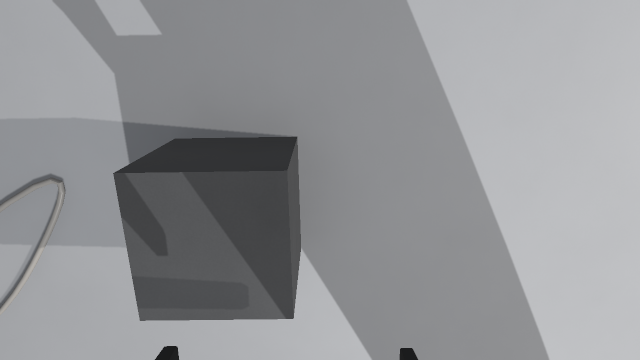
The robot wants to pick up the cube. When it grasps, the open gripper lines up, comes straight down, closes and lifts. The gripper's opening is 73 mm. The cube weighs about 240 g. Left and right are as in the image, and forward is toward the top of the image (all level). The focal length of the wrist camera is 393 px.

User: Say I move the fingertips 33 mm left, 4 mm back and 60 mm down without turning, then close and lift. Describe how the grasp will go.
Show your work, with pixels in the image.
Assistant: Open fingertips: (155, 272) and (306, 273)
Their height above the table: 36 mm
Way in: clear.
The fingers overlap it by 28 mm from their tips.
Width at the pads: 64 mm
Once gripped, the pads press on it head-on.
Weight: about 240 g
Center of mass: (227, 218), 30 mm horizontally from the middle of where it's gripped
The pads can hold that.
Answer: It's held firmly, and lifts cleanly.

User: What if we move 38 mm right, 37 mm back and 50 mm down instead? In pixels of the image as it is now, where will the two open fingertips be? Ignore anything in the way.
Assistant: (303, 344) and (455, 345)
